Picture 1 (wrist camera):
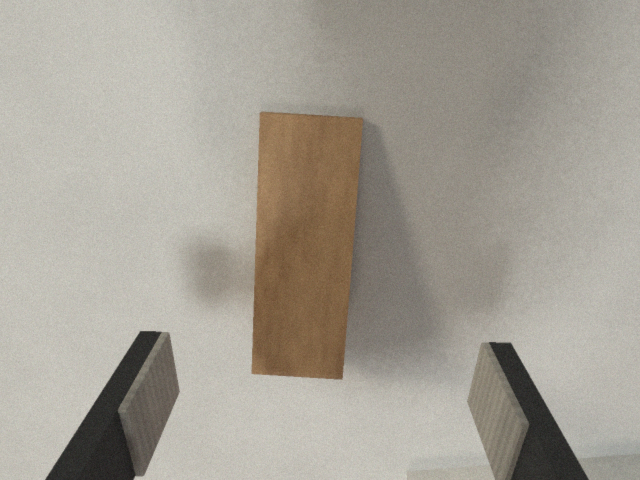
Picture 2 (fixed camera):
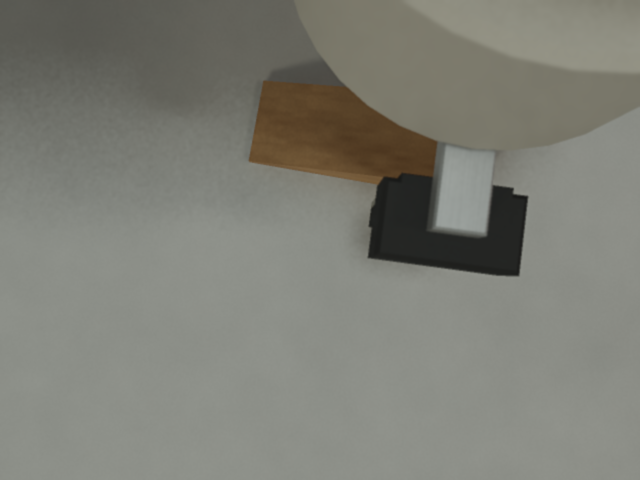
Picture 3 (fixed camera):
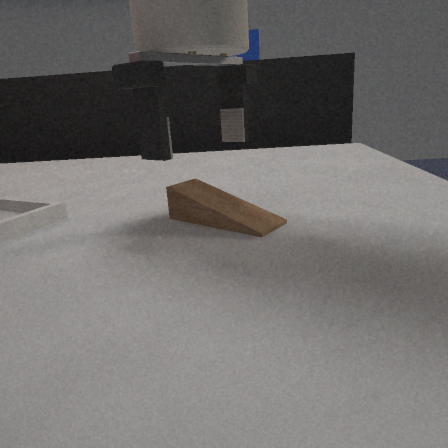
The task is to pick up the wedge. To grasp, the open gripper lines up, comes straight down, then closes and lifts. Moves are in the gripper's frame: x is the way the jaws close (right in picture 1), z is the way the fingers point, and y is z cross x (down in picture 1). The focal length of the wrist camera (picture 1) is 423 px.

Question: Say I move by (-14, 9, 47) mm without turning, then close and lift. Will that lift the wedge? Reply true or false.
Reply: true

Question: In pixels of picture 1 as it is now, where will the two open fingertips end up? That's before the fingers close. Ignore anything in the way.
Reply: (184, 293) and (396, 300)
